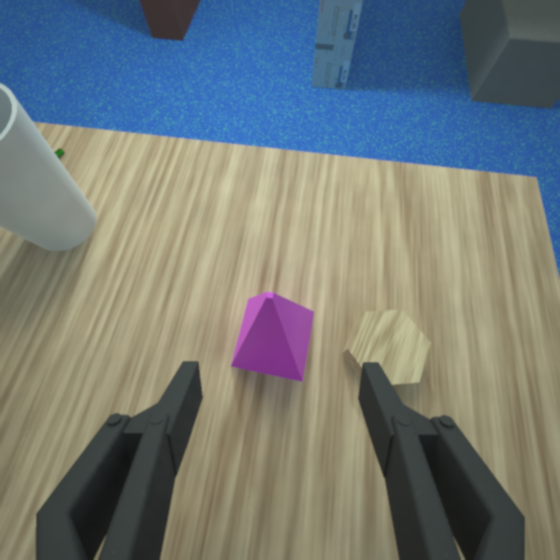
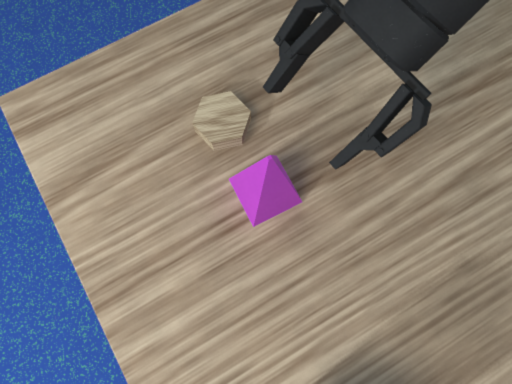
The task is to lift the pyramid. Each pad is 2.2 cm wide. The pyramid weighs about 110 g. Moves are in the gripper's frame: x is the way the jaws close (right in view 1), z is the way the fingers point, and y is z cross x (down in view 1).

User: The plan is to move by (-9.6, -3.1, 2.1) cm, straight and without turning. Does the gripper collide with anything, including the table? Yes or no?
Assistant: No

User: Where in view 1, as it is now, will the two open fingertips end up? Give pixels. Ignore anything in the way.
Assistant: (16, 301) and (166, 302)

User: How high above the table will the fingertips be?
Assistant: 10.5 cm
